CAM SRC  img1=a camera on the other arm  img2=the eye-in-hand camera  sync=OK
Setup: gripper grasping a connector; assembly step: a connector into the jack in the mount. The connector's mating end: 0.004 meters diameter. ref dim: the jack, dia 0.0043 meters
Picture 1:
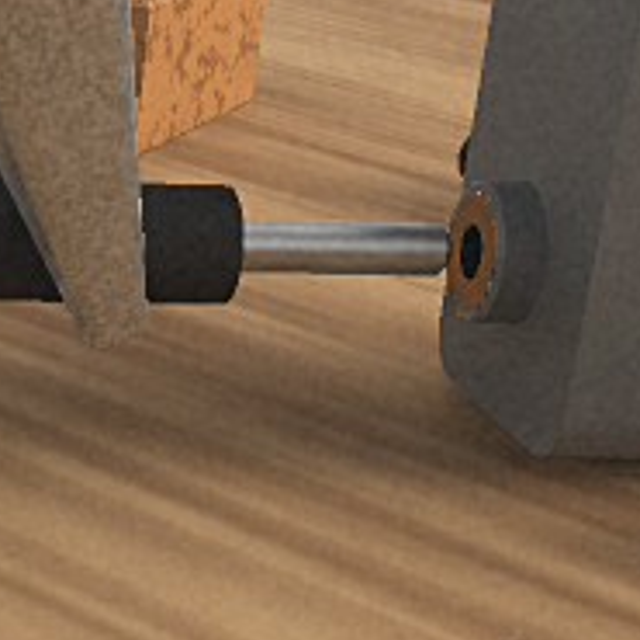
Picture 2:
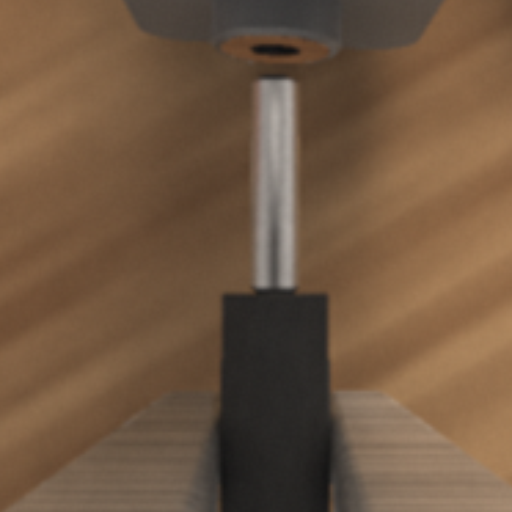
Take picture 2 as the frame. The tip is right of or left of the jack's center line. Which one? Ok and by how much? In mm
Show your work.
Tip at (275, 77), jack at (275, 50)
Gap along the axis ≈ 2.3 mm
Pushed straight in, it lands at (276, 49)
Its miss has a component of 1.3 px right
Scale that way ≈ 11.95 px/mm
Offset = 1.3 / 11.95 = 0.1 mm
Answer: right, 0.1 mm

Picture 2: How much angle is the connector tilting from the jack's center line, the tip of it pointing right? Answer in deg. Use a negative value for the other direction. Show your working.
Tip at (275, 77)
30 mm back along its center line: (275, 443)
If it were straight, that would be at (257, 442)
The difference has a component of 17.3 px right
At about 12.36 px/mm, that's 17.3 / 12.36 = 1.4 mm
Its rear end leans asin(1.4 / 30) = 3° that way, so its tip points left
Answer: -3

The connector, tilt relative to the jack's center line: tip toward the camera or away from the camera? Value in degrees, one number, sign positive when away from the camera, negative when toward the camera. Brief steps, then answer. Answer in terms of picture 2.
Tip at (275, 77)
30 mm back along its center line: (275, 443)
If it were straight, that would be at (257, 442)
The difference has a component of 0.2 px toward the camera
At about 2.4 px/mm, that's 0.2 / 2.4 = 0.1 mm
Its rear end leans asin(0.1 / 30) = 0° that way
Answer: 0
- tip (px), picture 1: (443, 250)
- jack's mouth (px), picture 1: (471, 251)
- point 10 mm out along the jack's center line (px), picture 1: (349, 247)
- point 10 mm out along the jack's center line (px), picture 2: (269, 168)
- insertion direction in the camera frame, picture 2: [0.05, -1.00, 0.07]
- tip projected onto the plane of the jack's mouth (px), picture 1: (472, 251)

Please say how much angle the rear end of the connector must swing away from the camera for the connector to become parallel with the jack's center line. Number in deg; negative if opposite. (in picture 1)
3

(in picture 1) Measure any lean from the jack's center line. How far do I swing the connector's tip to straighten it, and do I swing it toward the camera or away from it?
3°, toward the camera
